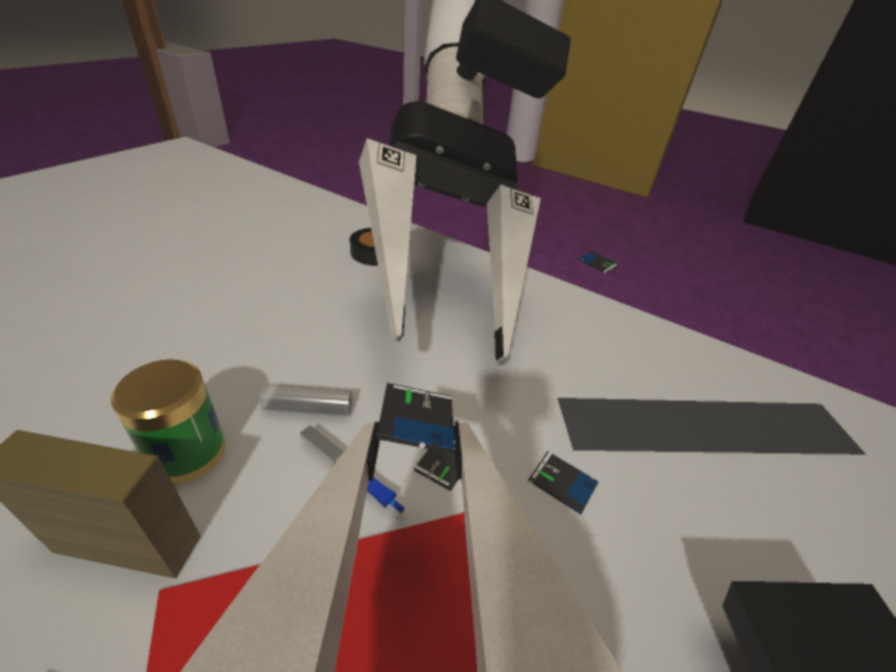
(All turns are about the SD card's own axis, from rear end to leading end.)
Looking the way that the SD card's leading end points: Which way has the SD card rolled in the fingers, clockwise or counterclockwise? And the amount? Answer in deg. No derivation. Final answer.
14 degrees clockwise
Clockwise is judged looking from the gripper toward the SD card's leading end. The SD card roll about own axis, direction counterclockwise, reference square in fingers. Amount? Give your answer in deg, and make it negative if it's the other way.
-14
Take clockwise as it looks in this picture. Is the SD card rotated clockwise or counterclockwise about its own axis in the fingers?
Clockwise
